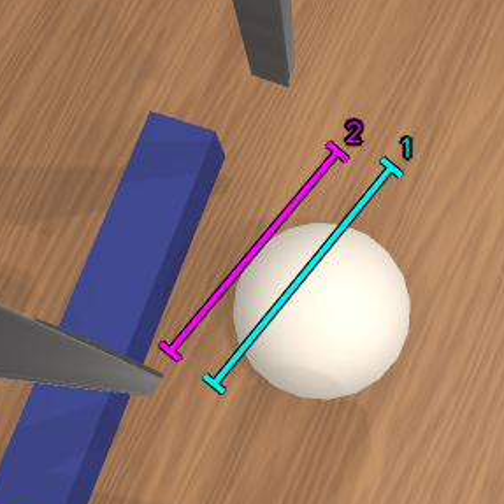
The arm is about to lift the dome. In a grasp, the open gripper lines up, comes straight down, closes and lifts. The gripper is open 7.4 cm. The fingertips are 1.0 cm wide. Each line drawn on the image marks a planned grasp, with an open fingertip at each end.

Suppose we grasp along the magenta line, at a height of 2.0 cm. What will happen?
A finger catches its edge, and pushes it aside.
